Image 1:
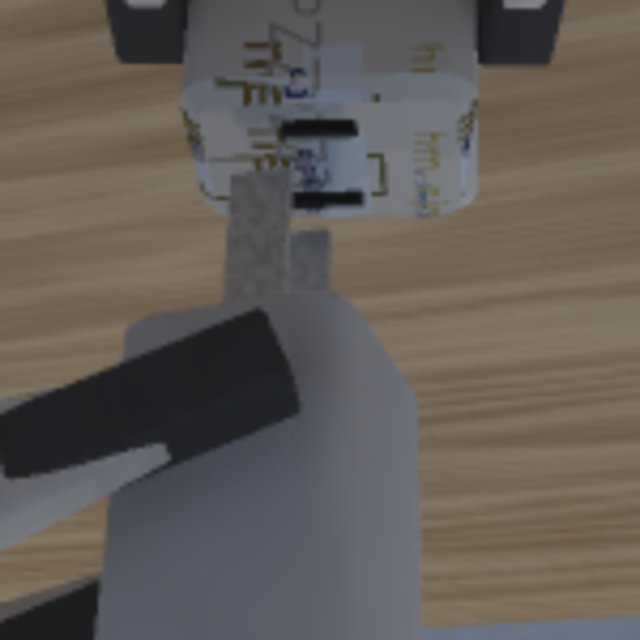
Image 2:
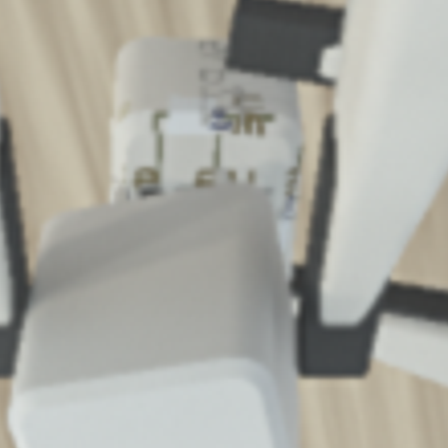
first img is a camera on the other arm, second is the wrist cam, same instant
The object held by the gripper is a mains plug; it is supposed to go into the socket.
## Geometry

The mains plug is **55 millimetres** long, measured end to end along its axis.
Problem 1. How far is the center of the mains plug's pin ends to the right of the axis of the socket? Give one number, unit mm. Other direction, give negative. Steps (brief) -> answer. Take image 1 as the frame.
Tip at (282, 202), socket at (323, 165)
Gap along the axis ≈ 2.4 mm
Pushed straight in, it lands at (283, 184)
Its miss has a component of 38.8 px left
Scale that way ≈ 9.45 px/mm
Offset = 38.8 / 9.45 = 4.1 mm
=> -4.1

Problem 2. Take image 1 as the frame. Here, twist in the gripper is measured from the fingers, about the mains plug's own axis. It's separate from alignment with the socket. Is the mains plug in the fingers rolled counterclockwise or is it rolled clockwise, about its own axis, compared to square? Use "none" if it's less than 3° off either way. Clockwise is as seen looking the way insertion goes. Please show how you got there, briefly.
Across its tip, its midline runs from (255, 207) to (311, 198)
Square in the fingers, that would run from (253, 204) to (312, 201)
So it's rolled about 13° counterclockwise
=> counterclockwise

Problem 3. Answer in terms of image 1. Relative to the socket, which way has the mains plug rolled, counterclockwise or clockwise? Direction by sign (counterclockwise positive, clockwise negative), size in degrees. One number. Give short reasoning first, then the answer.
Across its tip, its midline runs from (255, 207) to (311, 198)
Matched to the socket, that would run from (253, 203) to (312, 202)
So it's rolled about 15° counterclockwise
=> +15

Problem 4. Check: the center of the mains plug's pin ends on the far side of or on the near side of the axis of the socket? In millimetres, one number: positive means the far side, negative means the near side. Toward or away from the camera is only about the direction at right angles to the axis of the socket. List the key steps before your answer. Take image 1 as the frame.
Image 1: tip at (282, 202), socket at (323, 165)
Image 2: tip at (176, 196), socket at (200, 218)
Let g be the gap along the axis, d the offset away from image 1's camera, and s the offset to the right in image 1
s ≈ -4.1 mm
In image 1 it looks 4.1 mm out along the axis: 0.81 g + 0.58 d + 0.01 s = 4.1
In image 2 it looks -3.0 mm across the axis (right is positive): -0.98 d - 0.18 s = -3.0
Solving: g = 2.4 mm, d = 3.8 mm
=> +3.8

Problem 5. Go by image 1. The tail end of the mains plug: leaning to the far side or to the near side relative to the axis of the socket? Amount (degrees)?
far side, 2°
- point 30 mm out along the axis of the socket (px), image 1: (316, 422)
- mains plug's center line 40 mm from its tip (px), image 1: (267, 566)
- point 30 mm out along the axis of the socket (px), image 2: (203, 355)
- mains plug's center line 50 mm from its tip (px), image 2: (158, 444)
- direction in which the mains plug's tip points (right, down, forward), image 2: [0.08, -0.65, 0.76]
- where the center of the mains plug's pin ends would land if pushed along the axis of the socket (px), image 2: (176, 187)
